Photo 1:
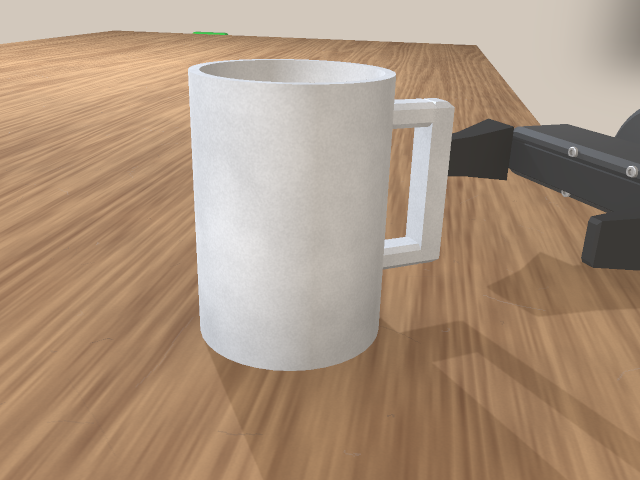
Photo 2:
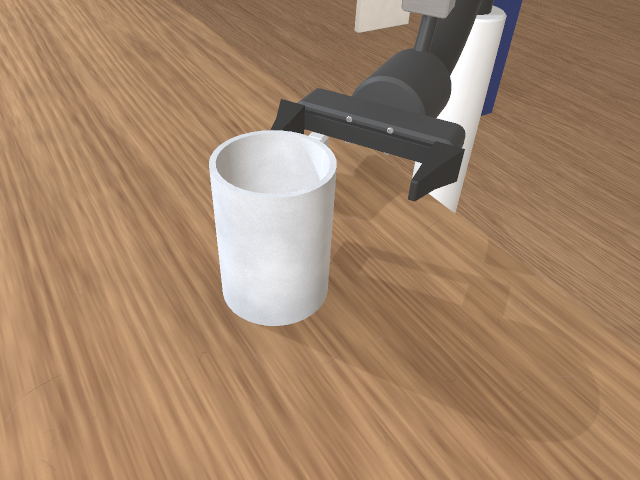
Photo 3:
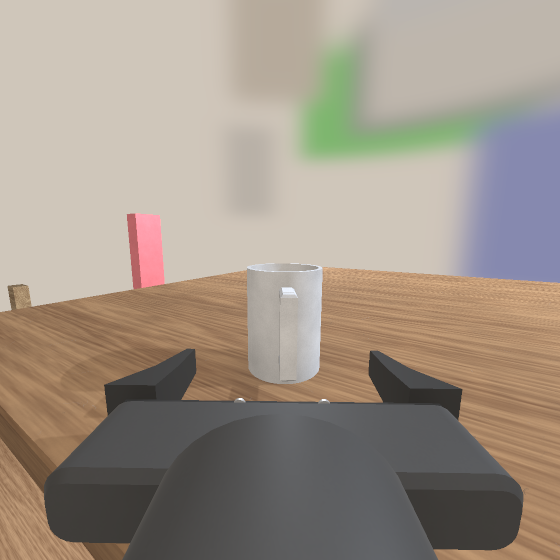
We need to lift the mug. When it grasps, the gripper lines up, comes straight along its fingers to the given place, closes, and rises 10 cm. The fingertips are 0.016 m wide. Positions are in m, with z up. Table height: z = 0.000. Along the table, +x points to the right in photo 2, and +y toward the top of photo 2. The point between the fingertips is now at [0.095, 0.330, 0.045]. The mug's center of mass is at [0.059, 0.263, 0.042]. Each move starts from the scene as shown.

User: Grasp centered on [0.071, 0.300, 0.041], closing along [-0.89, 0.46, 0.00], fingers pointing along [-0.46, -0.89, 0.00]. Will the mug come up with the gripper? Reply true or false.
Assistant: true

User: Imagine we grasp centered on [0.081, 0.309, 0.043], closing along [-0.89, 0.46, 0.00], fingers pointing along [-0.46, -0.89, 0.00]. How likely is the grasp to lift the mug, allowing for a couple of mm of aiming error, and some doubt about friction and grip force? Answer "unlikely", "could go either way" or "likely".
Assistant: likely

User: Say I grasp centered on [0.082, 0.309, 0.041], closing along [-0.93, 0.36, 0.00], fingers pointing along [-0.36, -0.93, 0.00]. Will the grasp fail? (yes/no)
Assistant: no

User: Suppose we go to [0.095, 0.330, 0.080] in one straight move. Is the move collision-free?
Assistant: Yes.

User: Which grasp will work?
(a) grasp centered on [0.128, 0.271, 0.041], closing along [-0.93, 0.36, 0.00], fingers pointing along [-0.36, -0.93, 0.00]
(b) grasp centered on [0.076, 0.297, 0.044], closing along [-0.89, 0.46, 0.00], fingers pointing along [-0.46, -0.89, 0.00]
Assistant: (b)

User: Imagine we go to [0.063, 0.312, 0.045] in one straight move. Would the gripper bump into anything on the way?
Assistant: No.

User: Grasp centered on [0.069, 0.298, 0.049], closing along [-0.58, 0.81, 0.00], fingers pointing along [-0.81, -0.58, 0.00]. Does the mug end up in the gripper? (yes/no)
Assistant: yes

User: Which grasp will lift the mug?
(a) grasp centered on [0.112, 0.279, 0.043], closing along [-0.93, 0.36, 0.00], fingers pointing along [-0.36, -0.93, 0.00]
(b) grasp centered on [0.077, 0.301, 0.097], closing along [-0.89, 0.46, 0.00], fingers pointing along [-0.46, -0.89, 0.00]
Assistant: (a)
